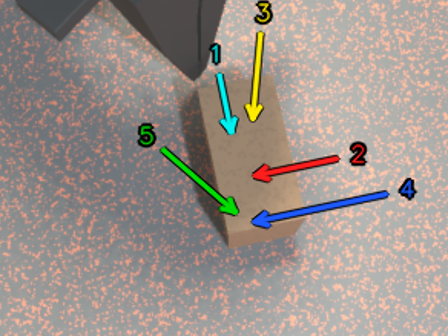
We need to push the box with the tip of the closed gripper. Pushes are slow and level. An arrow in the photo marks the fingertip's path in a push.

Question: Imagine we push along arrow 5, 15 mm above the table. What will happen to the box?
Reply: It slides, and turns counterclockwise by about 15° (seen from above).
